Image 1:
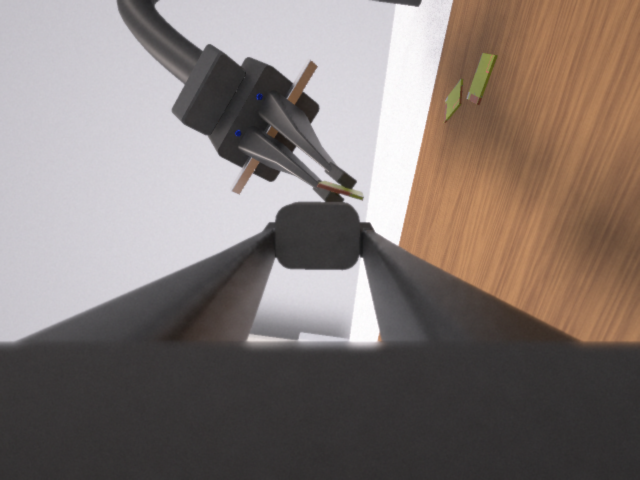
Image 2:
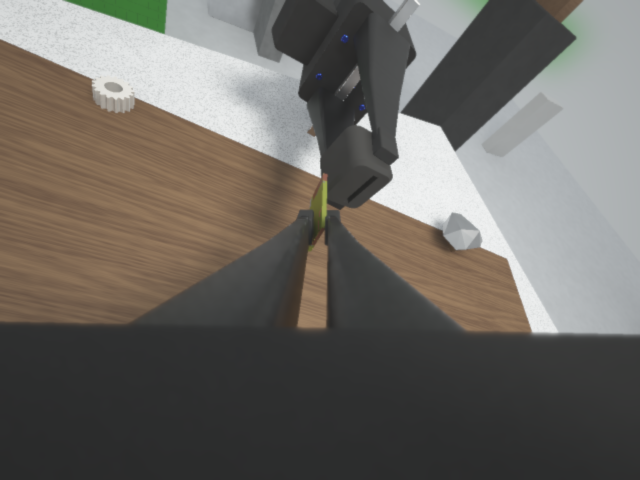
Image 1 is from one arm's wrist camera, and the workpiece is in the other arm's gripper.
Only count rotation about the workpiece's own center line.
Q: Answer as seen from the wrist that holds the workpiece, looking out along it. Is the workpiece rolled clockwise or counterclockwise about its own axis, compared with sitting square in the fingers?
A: clockwise

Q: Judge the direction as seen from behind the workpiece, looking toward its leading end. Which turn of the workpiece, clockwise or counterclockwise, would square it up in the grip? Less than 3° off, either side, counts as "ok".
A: counterclockwise

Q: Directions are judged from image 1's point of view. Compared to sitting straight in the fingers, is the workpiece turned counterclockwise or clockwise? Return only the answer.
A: counterclockwise

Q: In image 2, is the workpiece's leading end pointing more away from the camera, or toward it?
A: away

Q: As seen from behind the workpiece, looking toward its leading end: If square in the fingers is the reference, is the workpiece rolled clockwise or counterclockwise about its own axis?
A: clockwise
